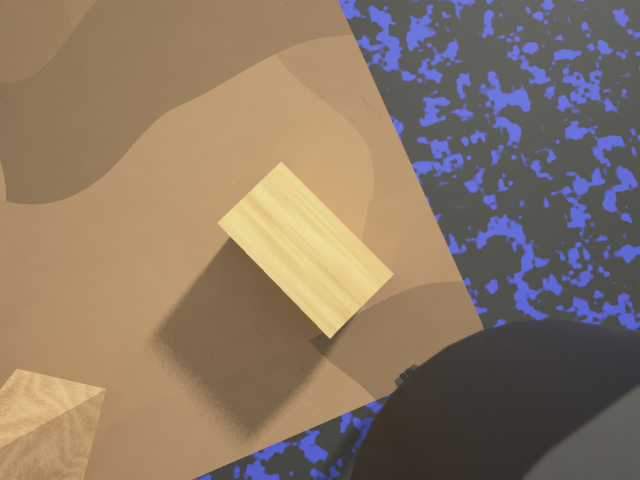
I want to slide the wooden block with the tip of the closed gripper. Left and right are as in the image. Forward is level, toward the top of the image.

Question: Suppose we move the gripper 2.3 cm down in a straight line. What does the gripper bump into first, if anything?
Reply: The table
